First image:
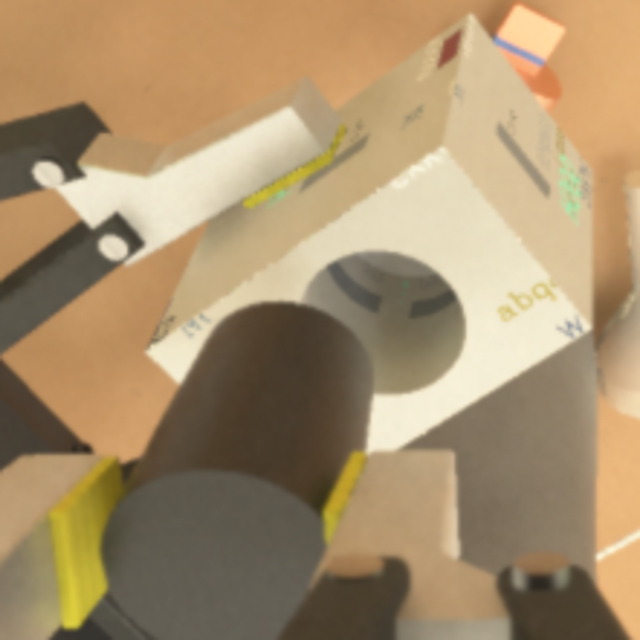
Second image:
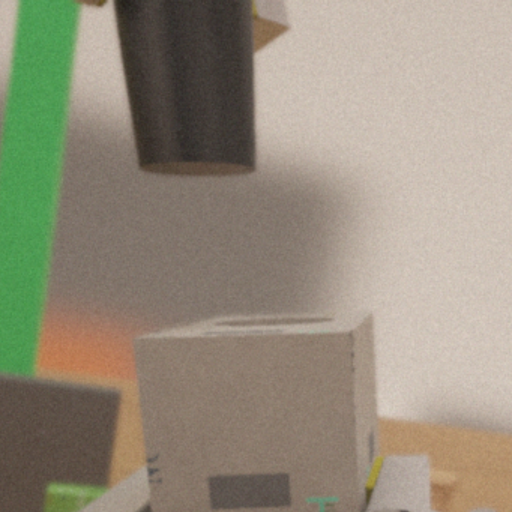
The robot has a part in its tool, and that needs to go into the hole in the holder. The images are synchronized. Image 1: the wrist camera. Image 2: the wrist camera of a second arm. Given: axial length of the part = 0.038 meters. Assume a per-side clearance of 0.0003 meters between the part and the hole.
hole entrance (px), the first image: (382, 325)
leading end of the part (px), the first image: (287, 376)
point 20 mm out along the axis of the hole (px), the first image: (365, 399)
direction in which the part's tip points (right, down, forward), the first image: [-0.01, -0.55, 0.84]
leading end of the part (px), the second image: (199, 169)
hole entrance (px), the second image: (275, 321)
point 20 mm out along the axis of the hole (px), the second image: (267, 219)
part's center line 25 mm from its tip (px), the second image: (186, 28)
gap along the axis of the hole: 29.4 mm
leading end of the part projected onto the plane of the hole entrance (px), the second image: (213, 323)
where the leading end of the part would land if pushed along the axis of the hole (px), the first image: (323, 266)
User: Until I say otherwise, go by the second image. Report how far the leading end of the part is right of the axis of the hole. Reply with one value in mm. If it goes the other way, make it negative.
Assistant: -12.0
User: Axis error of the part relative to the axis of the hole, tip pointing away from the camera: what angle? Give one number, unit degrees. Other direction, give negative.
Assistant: 0
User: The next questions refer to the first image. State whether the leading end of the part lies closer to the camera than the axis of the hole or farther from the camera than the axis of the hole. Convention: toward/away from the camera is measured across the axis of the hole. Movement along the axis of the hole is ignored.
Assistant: closer
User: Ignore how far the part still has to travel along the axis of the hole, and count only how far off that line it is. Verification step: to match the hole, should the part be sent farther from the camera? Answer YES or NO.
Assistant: YES
